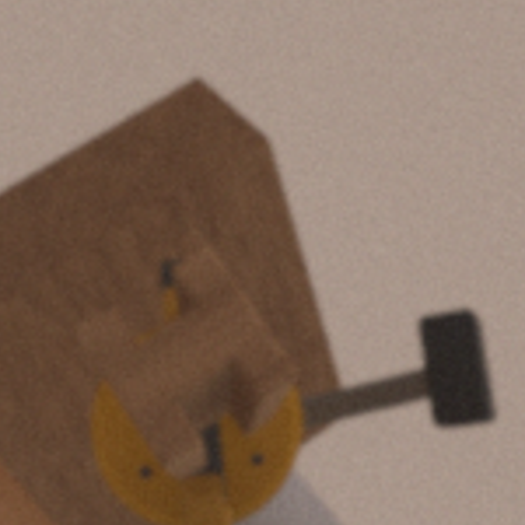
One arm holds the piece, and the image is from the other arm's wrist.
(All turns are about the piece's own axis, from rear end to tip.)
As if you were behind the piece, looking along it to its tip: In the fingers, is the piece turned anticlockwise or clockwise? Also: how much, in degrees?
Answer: clockwise, 28 degrees
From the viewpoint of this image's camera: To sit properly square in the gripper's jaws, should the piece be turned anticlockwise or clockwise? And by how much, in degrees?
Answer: clockwise, 28 degrees
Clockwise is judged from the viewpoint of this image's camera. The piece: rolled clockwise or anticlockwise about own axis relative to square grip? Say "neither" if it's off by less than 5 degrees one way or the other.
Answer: anticlockwise
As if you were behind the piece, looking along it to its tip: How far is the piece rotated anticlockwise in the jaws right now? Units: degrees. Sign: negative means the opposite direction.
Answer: -28
